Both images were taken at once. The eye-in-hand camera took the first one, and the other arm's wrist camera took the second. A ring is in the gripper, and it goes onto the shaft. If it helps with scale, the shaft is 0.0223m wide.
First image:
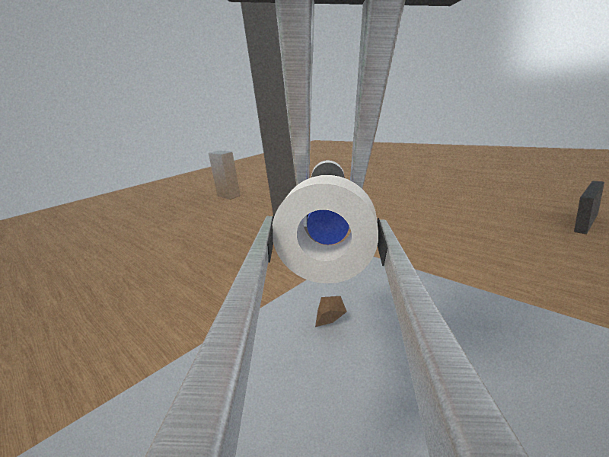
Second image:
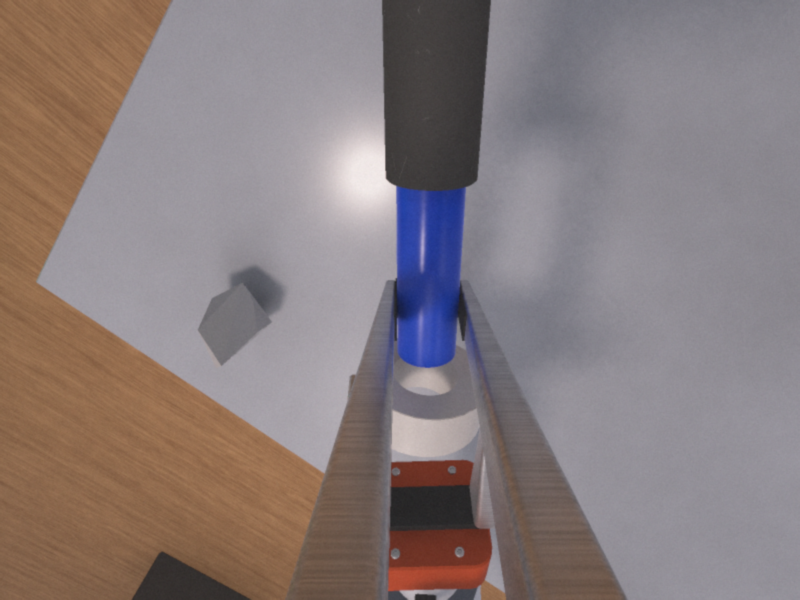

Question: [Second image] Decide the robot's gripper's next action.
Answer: Swing the ring's rear end 6° to the right, pivoting on its leading end. Move the ring 4.0 mm away from the viewer. Then push it straight on.
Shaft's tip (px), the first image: [327, 225]
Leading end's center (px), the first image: [327, 222]
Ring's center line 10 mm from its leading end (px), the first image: [325, 229]
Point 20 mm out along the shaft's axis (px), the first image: [328, 238]
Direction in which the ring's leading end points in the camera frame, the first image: [0.15, -0.33, 0.93]
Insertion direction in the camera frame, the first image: [0.05, -0.31, 0.95]
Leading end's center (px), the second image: [425, 372]
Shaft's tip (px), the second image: [426, 349]
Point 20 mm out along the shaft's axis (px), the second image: [425, 390]
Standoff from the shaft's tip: 7.8 mm
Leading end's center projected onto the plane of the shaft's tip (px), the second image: [426, 356]
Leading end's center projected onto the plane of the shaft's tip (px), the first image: [327, 217]
